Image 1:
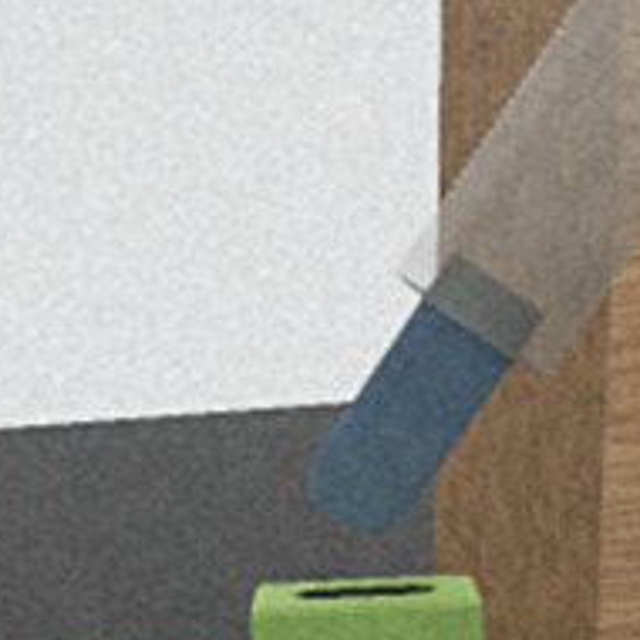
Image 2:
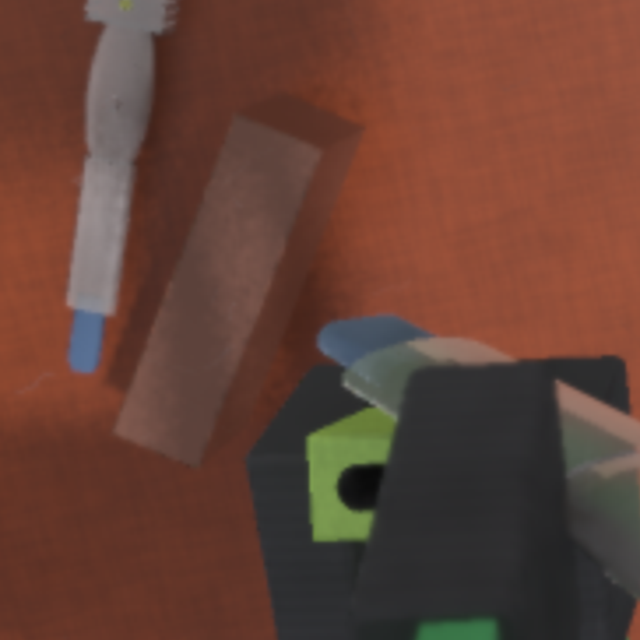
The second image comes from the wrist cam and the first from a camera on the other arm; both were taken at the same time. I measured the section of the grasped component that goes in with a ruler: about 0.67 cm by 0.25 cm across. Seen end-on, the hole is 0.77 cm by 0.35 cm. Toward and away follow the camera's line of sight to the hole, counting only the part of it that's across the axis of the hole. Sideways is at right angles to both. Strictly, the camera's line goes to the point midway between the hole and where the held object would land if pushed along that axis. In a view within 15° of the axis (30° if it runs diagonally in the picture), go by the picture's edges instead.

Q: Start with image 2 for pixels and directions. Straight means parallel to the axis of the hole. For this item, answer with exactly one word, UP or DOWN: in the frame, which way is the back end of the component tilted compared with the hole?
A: DOWN
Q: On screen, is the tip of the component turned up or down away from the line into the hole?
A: up
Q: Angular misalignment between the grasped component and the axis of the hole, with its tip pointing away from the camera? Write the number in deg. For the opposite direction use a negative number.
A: 32
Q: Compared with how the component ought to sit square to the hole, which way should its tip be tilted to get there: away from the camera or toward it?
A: Toward it
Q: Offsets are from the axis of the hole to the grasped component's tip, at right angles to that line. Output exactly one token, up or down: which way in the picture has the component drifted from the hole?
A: up
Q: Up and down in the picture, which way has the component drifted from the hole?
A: Up
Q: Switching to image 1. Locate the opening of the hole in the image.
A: (365, 591)
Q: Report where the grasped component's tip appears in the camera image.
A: (340, 516)
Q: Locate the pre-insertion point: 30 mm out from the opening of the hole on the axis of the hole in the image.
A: (336, 26)
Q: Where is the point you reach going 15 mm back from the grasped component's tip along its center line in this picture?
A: (479, 313)
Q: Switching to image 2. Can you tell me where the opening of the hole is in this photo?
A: (387, 487)
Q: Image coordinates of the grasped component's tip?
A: (351, 329)
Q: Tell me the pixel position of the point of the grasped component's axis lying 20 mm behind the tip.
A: (450, 384)
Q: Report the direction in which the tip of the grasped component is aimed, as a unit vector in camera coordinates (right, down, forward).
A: [-0.54, -0.14, 0.83]
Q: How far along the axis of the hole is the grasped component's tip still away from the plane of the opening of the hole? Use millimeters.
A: 3 mm
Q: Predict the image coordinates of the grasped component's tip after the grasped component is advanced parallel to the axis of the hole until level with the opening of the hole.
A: (362, 326)
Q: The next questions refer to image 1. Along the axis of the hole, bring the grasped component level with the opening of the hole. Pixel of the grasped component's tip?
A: (342, 557)
